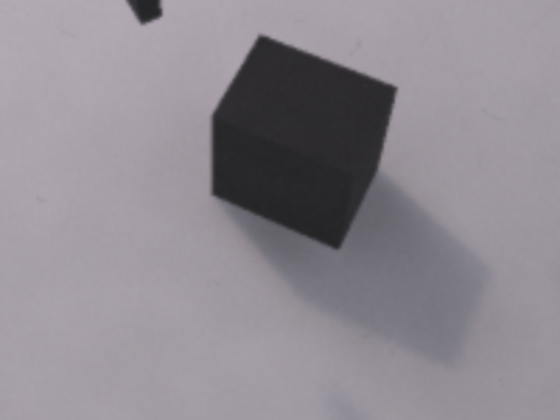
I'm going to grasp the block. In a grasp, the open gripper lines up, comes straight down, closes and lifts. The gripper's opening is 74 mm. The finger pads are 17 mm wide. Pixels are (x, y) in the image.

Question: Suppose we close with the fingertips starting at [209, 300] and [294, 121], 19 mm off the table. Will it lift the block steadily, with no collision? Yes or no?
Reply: No
